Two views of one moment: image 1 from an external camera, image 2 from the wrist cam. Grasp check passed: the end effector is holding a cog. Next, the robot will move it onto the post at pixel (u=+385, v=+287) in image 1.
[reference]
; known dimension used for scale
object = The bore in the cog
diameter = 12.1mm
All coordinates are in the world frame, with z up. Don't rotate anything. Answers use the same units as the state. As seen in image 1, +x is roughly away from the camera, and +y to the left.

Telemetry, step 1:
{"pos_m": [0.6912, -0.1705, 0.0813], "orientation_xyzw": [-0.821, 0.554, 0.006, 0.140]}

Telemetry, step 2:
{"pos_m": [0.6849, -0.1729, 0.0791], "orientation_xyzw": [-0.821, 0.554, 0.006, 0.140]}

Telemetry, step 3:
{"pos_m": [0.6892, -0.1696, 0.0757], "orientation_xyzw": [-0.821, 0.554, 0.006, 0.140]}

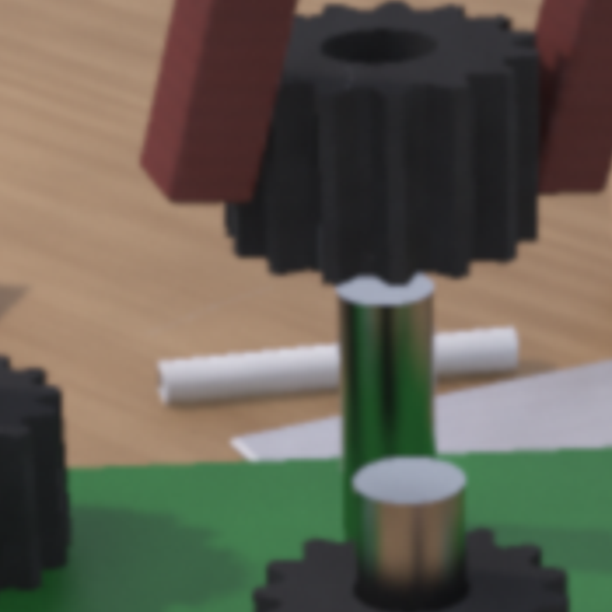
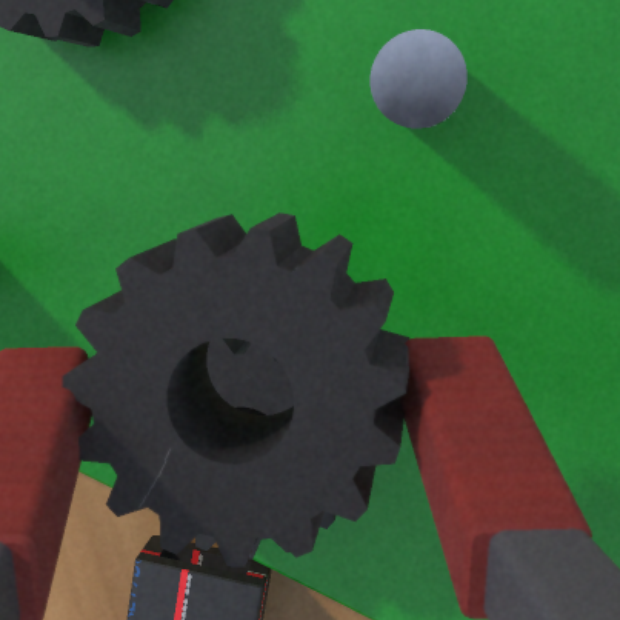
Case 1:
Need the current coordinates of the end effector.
[0.6892, -0.1696, 0.0757]
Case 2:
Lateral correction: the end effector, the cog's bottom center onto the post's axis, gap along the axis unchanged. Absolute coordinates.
[0.7234, -0.1729, 0.0757]
